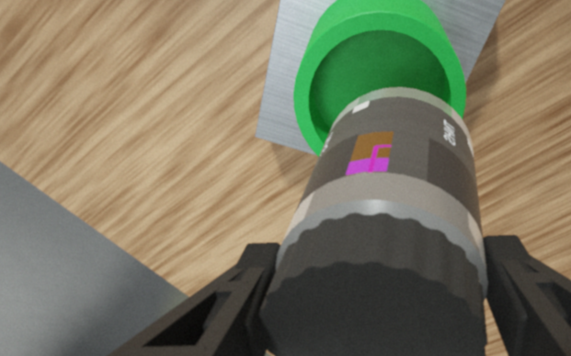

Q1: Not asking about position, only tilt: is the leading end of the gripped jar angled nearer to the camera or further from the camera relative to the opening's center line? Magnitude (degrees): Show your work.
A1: Leading end at [398, 157]
50 mm back along its center line: [380, 278]
If it were straight, that would be at [411, 278]
The difference has a component of 0.1 px nearer to the camera
At about 3.6 px/mm, that's 0.1 / 3.6 = 0.0 mm
Its tail end leans asin(0.0 / 50) = 0° that way
So: 0°

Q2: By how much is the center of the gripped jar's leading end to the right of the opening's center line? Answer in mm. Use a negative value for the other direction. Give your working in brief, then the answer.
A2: Leading end at [398, 157], opening at [379, 107]
Gap along the axis ≈ 36.1 mm
Pushed straight in, it lands at [393, 107]
Its miss has a component of 14.0 px to the right
Scale that way ≈ 2.87 px/mm
Offset = 14.0 / 2.87 = 4.9 mm
So: 4.9

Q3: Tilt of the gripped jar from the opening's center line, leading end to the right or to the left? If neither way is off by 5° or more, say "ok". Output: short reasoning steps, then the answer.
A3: Leading end at [398, 157]
50 mm back along its center line: [380, 278]
If it were straight, that would be at [411, 278]
The difference has a component of 31.2 px to the left
At about 5.02 px/mm, that's 31.2 / 5.02 = 6.2 mm
Its tail end leans asin(6.2 / 50) = 7° that way, so its leading end points to the right
So: right

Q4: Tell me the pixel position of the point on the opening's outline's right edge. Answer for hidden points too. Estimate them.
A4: [450, 100]

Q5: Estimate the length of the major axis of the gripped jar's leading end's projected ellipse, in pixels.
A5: 131 px

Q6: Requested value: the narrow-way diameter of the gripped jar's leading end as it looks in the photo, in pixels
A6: 117 px

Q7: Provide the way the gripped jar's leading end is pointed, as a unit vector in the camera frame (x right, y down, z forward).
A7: [0.13, -0.66, 0.74]

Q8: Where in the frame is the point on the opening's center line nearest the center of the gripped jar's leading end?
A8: [381, 157]
